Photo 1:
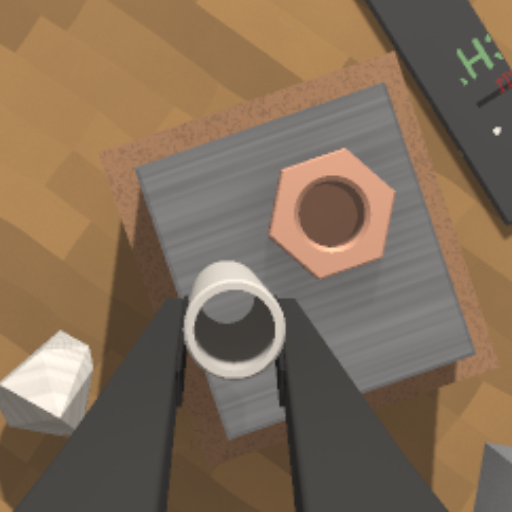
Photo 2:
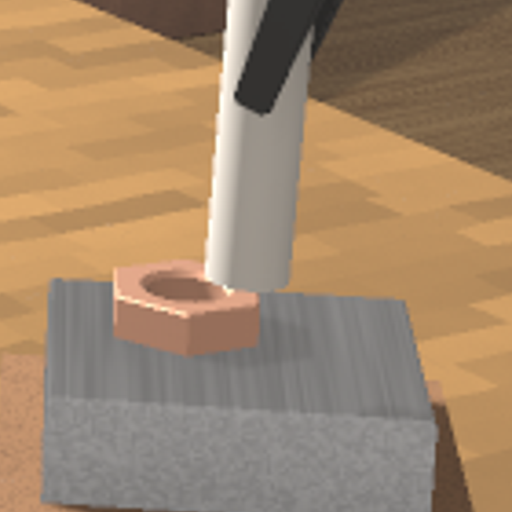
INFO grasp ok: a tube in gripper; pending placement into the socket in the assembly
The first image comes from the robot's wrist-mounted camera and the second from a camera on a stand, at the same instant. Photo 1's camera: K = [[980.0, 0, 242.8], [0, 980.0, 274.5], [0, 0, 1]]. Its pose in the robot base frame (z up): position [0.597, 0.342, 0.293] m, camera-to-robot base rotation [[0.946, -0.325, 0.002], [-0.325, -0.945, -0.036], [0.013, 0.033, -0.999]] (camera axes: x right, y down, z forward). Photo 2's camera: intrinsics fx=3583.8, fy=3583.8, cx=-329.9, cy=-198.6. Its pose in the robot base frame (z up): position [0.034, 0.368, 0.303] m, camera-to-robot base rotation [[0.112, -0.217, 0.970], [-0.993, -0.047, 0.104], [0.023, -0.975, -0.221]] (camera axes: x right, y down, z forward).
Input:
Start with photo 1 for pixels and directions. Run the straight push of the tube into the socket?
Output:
Not yet. Shift the tube 22.0 mm to the right and 16.4 mm toward the top of the picture. Then guide it straight in.
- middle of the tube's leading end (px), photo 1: [226, 295]
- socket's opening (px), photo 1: [332, 213]
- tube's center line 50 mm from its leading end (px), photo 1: [232, 321]
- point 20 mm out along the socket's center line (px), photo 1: [343, 210]
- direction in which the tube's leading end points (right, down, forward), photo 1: [-0.03, -0.05, 1.00]
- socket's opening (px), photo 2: [186, 285]
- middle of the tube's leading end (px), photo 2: [247, 277]
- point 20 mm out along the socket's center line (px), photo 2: [193, 174]
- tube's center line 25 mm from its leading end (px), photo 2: [260, 130]
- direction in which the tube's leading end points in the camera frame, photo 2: [-0.05, 0.98, 0.21]
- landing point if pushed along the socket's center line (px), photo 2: [242, 344]
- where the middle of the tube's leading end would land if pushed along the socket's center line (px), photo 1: [226, 292]

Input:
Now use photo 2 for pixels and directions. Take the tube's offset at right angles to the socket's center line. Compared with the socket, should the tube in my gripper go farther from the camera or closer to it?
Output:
It should go farther from the camera.
